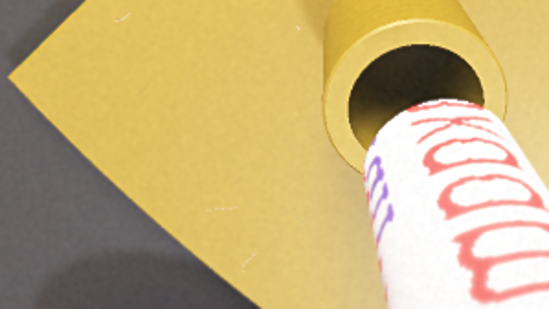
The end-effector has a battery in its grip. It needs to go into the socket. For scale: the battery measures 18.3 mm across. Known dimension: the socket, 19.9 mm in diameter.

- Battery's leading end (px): (439, 167)
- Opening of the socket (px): (416, 108)
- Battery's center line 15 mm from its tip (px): (466, 233)
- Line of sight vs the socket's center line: 24°
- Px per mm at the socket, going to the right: 7.0
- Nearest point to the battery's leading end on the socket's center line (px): (435, 171)
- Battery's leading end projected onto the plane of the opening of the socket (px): (420, 104)

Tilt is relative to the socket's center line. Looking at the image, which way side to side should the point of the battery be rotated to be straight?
Right
